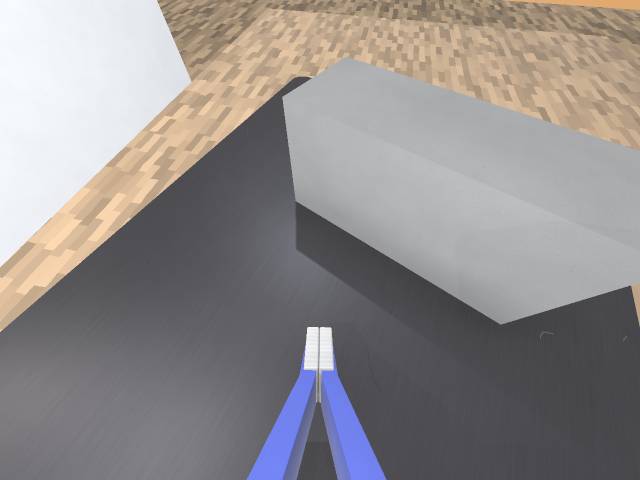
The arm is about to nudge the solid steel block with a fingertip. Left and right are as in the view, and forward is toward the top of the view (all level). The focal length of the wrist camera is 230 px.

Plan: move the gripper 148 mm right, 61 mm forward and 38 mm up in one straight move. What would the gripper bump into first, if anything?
The solid steel block

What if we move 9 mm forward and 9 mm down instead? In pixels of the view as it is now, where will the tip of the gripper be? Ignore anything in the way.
[318, 328]

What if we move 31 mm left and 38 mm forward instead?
[269, 274]

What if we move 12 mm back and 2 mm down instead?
[319, 368]

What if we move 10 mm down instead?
[319, 345]

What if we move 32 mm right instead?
[381, 342]
